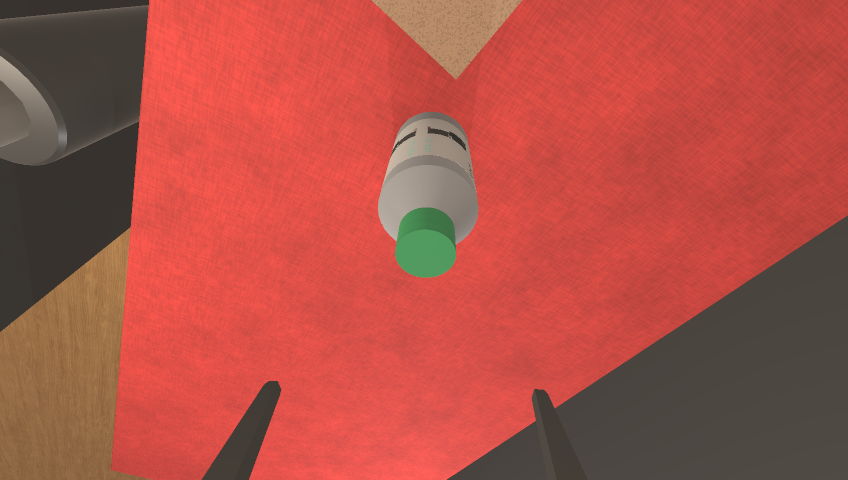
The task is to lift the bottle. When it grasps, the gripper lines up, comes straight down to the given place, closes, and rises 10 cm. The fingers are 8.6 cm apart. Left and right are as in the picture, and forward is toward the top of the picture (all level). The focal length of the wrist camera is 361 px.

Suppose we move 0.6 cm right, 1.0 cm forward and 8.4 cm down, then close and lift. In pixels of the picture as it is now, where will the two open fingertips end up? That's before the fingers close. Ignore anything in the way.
[345, 224] and [514, 226]

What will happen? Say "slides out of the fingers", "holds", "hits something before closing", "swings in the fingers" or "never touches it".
holds

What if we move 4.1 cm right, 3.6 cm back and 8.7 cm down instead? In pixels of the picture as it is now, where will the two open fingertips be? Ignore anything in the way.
[415, 288] and [562, 291]

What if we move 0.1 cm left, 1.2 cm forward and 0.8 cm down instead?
[275, 343] and [531, 350]

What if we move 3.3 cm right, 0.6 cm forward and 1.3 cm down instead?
[378, 345] and [622, 352]

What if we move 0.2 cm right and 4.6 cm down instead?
[321, 291] and [516, 296]

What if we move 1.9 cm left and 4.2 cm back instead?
[258, 441] and [467, 449]

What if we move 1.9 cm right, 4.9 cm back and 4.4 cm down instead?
[368, 363] and [535, 367]

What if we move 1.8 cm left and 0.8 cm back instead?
[235, 396] and [477, 404]

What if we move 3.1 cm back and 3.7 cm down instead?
[323, 350] and [504, 355]
